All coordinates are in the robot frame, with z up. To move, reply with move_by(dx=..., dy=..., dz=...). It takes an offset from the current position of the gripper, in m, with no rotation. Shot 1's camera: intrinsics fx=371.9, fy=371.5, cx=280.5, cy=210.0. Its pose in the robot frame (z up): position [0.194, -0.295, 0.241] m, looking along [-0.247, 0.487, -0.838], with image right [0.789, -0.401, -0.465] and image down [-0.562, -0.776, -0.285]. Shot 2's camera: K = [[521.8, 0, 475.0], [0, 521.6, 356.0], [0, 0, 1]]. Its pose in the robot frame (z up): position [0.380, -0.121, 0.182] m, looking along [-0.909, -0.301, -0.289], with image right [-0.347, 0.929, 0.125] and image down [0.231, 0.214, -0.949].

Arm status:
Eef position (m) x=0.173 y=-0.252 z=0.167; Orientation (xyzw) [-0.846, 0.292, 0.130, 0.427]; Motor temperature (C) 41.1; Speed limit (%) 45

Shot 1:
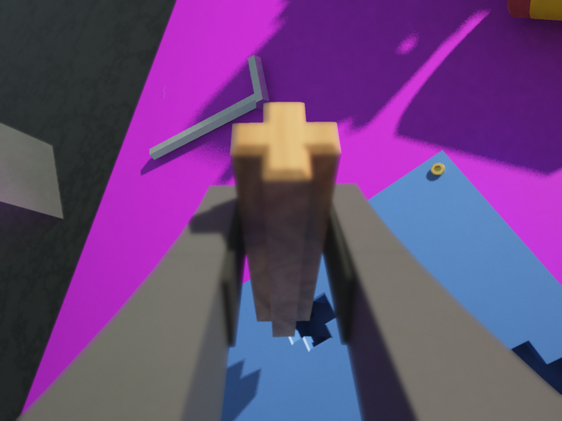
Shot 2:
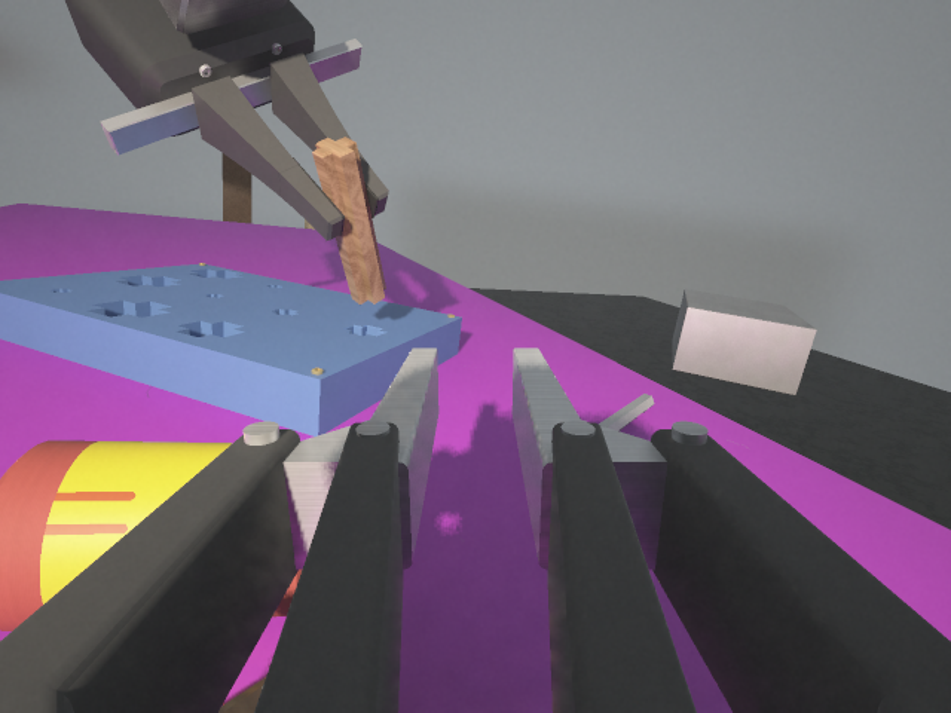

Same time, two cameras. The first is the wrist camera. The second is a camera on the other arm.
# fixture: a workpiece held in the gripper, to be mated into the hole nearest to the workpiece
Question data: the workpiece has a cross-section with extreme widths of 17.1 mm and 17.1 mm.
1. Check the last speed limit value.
45%
